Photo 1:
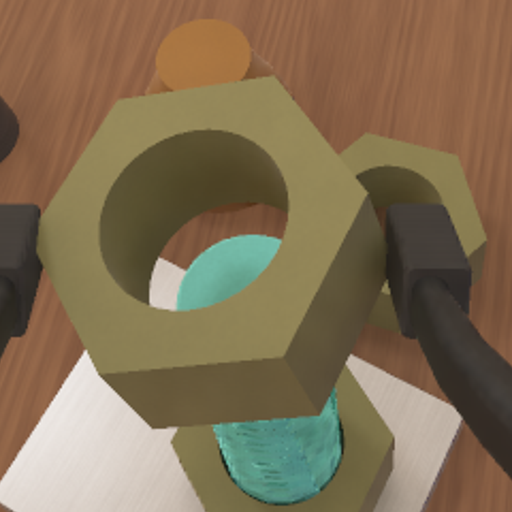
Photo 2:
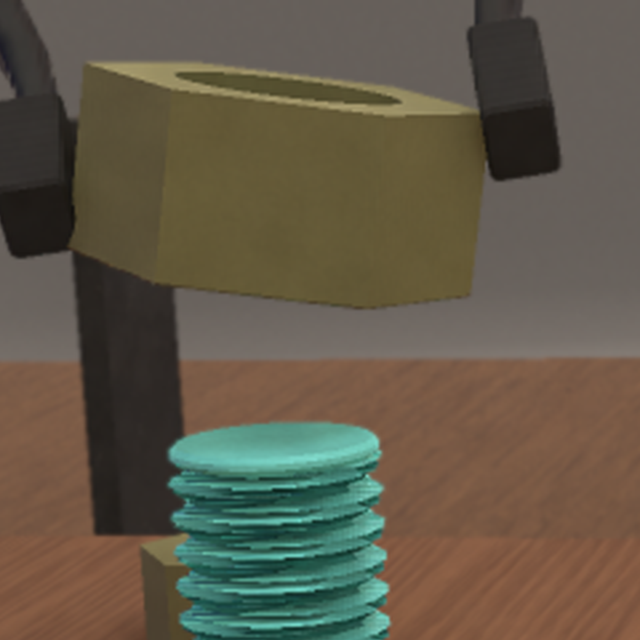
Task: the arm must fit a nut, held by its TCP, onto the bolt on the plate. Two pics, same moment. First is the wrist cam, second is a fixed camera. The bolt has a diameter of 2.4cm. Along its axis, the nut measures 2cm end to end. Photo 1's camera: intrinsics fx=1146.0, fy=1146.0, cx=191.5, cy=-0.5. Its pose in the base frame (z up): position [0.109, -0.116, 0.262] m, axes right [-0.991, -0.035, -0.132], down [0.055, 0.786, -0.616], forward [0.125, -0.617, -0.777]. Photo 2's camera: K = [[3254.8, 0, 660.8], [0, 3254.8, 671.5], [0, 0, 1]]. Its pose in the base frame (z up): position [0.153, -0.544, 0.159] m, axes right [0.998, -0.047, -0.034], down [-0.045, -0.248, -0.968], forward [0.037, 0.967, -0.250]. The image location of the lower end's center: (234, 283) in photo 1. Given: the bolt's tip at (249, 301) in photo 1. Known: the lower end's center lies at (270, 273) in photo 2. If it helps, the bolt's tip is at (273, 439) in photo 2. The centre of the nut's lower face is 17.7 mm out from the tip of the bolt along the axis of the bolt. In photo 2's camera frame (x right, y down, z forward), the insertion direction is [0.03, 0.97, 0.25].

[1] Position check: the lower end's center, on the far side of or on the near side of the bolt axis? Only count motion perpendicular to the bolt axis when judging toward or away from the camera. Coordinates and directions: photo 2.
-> Far side

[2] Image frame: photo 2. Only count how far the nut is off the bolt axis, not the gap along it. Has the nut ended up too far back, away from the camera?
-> Yes
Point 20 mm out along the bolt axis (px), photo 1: (236, 242)
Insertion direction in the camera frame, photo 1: [0.13, 0.62, 0.78]
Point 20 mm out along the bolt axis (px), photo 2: (261, 258)
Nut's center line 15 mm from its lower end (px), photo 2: (283, 137)
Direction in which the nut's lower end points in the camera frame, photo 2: [-0.13, 0.96, 0.24]
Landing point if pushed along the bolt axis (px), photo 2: (280, 431)
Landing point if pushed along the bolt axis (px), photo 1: (246, 332)
